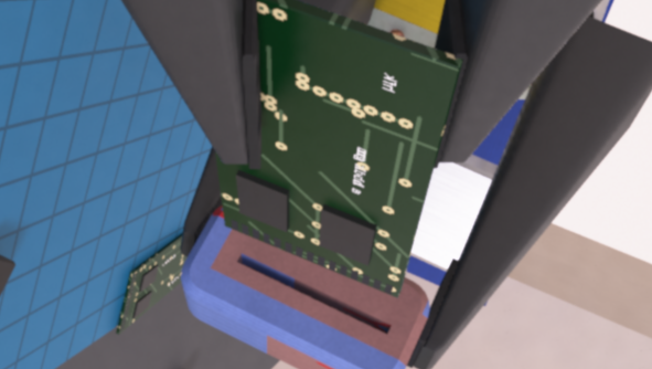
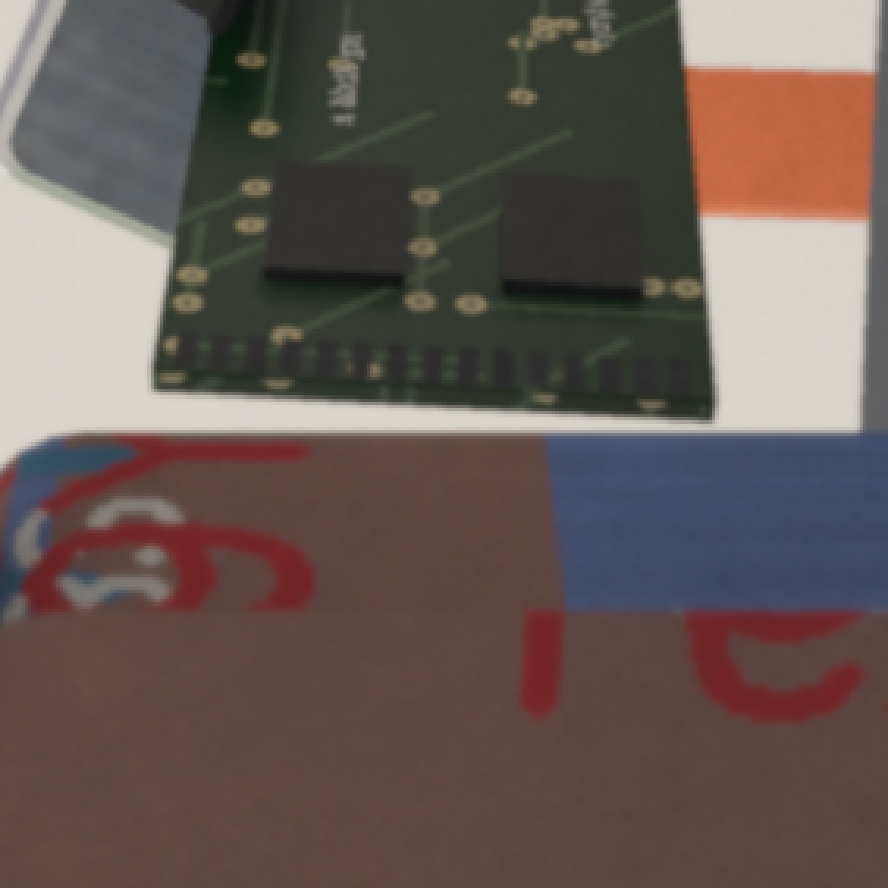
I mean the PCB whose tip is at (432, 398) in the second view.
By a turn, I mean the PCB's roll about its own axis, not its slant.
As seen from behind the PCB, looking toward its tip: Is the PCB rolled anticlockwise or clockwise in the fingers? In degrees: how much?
Clockwise, 25 deg
